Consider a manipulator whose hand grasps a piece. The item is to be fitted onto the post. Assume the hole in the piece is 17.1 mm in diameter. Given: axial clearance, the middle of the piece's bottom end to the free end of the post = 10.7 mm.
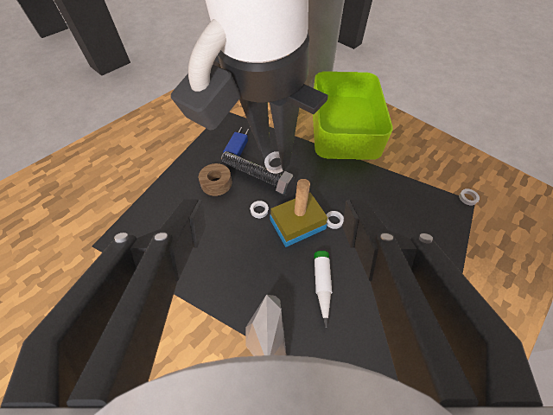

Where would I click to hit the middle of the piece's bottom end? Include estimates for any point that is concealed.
[276, 164]
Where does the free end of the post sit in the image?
[303, 183]
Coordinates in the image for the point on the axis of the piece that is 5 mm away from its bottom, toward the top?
[275, 161]
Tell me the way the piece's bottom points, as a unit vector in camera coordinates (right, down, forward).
[0.19, 0.42, 0.89]
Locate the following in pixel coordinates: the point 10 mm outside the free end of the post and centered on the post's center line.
[304, 178]
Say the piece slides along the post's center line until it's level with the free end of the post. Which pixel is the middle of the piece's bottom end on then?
[276, 170]
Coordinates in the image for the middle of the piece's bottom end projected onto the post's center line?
[304, 177]
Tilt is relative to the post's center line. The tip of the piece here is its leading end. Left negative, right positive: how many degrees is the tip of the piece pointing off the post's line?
11°
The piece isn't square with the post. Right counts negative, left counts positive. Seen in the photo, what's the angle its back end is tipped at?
11°
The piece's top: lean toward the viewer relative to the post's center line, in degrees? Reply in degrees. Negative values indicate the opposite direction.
9
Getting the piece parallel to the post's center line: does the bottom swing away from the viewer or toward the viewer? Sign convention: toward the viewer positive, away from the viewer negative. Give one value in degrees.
9
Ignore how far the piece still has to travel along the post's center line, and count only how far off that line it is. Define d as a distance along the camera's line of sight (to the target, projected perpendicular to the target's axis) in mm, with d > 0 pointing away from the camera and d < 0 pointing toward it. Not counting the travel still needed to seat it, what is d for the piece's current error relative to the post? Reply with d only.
17.9
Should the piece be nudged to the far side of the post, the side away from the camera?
No
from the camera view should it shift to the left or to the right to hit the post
to the right
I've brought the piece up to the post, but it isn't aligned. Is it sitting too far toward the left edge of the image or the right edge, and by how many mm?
The left edge, 32.9 mm
